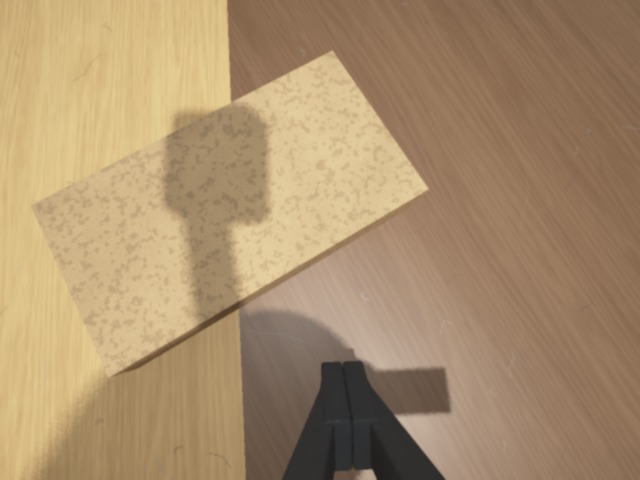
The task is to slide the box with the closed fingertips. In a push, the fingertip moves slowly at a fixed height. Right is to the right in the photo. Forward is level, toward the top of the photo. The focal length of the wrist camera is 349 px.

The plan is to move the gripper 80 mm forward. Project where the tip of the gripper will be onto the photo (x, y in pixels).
[339, 196]

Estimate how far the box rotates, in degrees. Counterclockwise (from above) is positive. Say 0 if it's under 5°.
22

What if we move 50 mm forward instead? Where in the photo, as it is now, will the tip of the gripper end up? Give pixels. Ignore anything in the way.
[340, 259]

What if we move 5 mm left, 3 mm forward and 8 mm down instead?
[329, 370]
